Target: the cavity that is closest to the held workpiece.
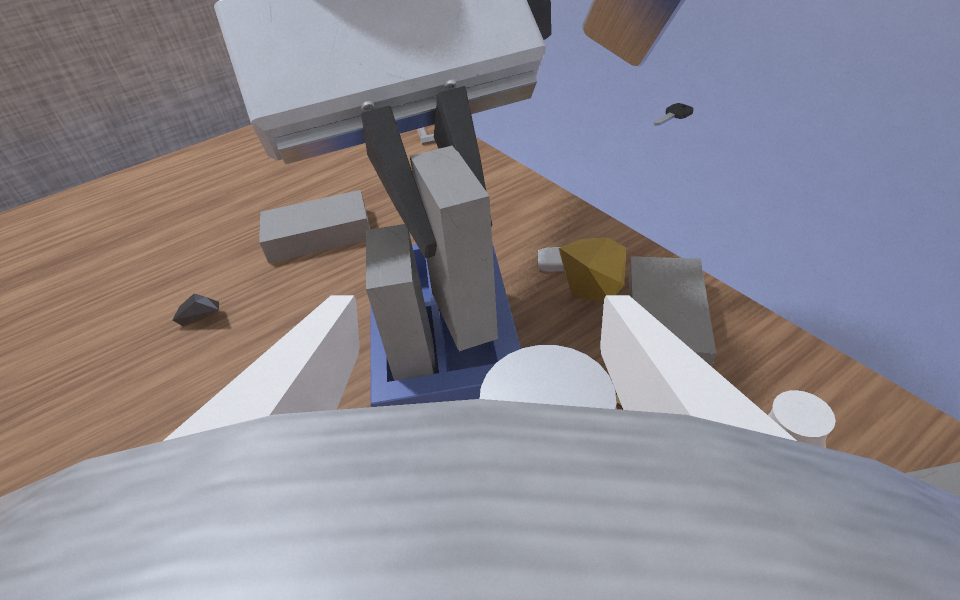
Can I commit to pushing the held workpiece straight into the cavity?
Not yet. Roll the held workpiece 12° clockwise, as seen from its top. Then guide it straight in.
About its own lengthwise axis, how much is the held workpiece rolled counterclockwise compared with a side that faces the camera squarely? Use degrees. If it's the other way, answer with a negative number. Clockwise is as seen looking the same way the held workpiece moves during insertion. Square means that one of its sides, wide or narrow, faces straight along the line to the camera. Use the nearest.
15
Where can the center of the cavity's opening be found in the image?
(466, 332)
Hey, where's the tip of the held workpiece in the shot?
(463, 315)
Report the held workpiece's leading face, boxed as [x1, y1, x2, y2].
[432, 283, 497, 351]
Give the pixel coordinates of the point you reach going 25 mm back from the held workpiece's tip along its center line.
(458, 273)
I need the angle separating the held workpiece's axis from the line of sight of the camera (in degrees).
45
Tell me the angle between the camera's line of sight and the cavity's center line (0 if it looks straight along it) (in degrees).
44
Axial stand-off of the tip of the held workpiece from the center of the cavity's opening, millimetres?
12.6 mm
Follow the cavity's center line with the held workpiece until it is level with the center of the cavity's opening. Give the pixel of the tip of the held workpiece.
(466, 334)
